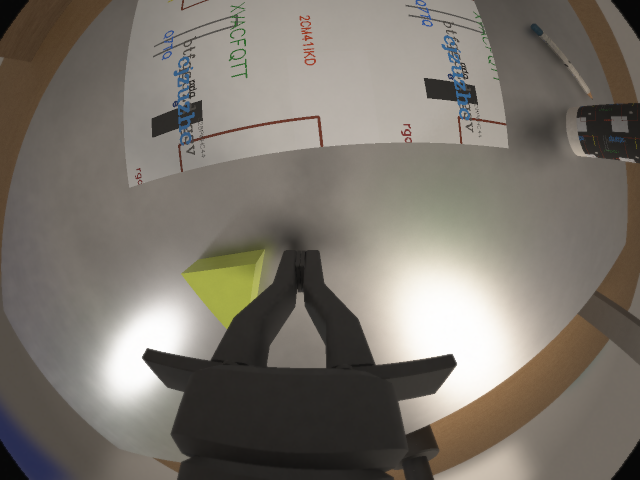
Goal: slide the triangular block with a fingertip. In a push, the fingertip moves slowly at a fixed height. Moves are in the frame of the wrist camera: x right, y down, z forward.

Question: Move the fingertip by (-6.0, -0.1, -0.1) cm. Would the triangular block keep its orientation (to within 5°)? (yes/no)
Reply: no

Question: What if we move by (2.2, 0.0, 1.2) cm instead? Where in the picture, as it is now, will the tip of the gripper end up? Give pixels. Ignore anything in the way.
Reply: (336, 261)
